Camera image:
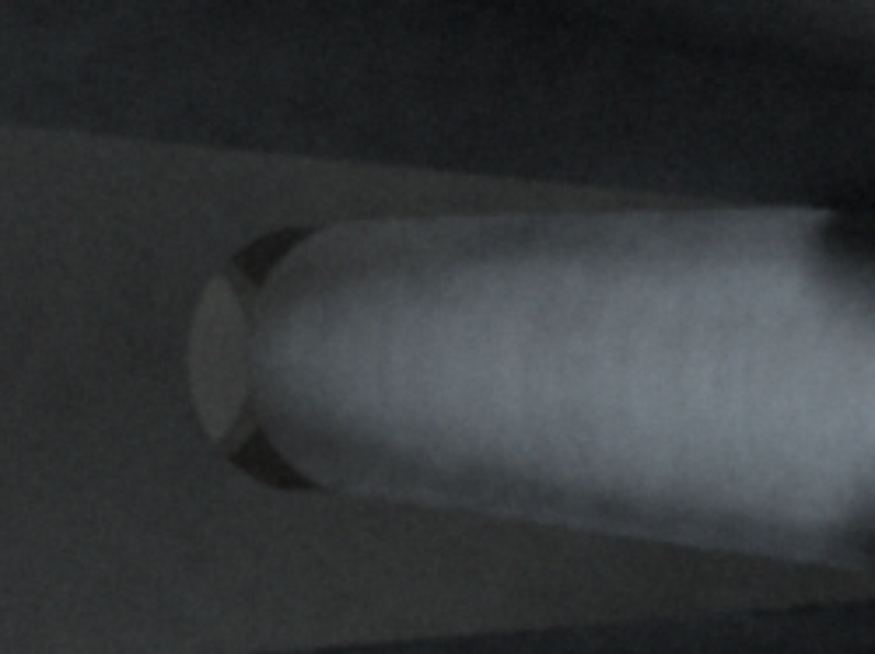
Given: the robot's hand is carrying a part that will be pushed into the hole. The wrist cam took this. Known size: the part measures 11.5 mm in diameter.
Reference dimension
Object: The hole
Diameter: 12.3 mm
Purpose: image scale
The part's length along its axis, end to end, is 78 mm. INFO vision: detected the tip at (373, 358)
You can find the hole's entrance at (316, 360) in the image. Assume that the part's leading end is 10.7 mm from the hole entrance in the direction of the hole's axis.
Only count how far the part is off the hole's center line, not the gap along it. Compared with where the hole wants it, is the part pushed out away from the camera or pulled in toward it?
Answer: Pulled in
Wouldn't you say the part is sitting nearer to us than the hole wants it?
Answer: Yes
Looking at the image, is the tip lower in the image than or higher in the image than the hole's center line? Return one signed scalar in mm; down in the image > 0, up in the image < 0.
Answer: -0.2
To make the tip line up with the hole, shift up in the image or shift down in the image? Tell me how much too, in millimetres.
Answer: Down, 0.2 mm
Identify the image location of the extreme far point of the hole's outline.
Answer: (437, 363)
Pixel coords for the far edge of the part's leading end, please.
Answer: (495, 361)
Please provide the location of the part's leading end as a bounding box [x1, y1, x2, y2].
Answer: [245, 220, 494, 494]
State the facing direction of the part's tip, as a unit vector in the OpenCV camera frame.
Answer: [-0.61, -0.08, 0.79]
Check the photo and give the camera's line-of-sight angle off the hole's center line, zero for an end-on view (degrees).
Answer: 25.4°
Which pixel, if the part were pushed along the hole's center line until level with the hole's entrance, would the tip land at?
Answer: (265, 355)
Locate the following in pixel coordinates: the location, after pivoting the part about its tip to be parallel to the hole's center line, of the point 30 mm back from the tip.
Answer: (788, 368)
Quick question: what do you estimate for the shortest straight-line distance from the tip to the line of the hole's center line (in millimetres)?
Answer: 2.5 mm
